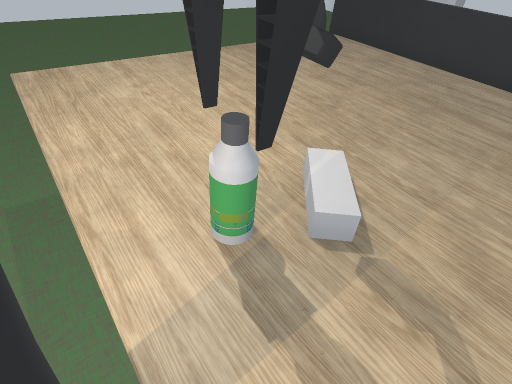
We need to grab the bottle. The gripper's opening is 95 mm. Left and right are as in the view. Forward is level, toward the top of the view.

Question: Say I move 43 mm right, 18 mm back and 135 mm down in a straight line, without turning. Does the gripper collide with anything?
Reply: Yes
